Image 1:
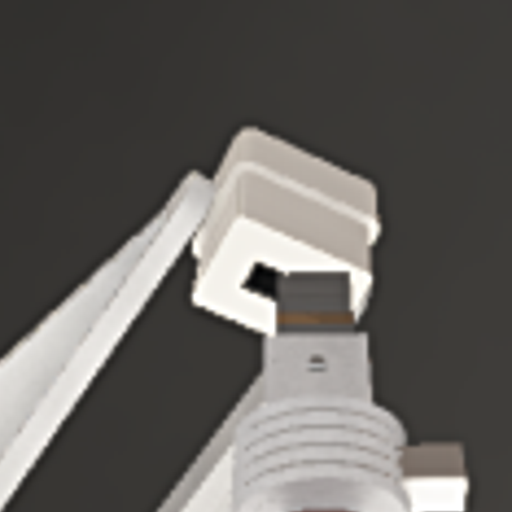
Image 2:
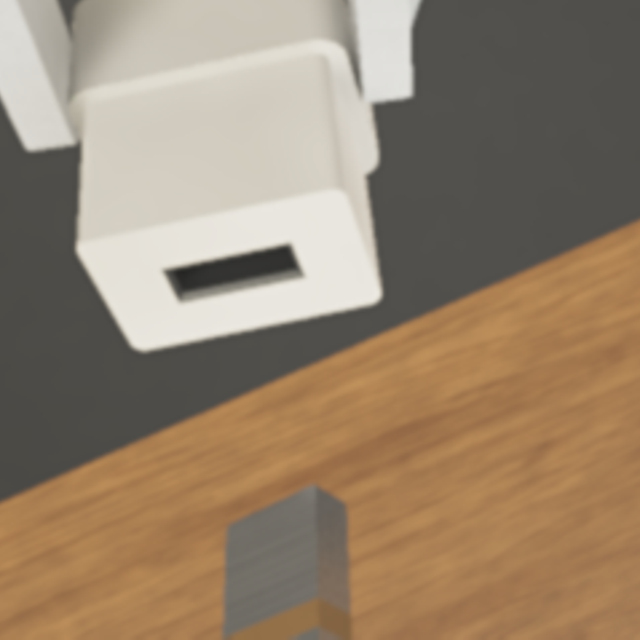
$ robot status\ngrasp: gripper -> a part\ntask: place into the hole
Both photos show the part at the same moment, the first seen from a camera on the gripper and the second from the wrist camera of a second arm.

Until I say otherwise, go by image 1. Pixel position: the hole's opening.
[282, 288]
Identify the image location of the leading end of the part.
[313, 283]
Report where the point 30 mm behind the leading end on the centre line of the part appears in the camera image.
[319, 443]
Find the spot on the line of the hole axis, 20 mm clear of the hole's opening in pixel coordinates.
[277, 369]
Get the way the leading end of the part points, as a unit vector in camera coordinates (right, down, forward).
[-0.03, -0.58, 0.81]
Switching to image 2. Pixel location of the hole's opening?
[234, 273]
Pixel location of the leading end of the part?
[286, 513]
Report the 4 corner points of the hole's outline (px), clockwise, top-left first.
[168, 271], [286, 246], [298, 275], [183, 299]
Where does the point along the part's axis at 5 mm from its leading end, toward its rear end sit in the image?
[286, 575]
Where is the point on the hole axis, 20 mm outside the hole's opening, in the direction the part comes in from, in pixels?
[245, 509]
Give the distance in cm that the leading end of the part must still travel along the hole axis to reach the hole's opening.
1.52 cm
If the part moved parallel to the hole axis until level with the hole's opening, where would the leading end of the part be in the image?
[274, 344]
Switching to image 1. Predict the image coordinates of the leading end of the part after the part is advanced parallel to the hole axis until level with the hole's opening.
[314, 226]
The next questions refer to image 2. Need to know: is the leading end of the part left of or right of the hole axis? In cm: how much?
right, 0.30 cm
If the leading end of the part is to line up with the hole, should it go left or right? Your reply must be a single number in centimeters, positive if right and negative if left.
-0.30
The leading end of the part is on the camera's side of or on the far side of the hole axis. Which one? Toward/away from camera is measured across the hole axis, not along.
far side
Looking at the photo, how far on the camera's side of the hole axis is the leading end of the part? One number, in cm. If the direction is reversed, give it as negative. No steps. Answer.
-1.09
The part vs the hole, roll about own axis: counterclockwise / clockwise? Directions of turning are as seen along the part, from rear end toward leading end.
counterclockwise
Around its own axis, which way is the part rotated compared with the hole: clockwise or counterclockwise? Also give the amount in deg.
counterclockwise, 28 deg
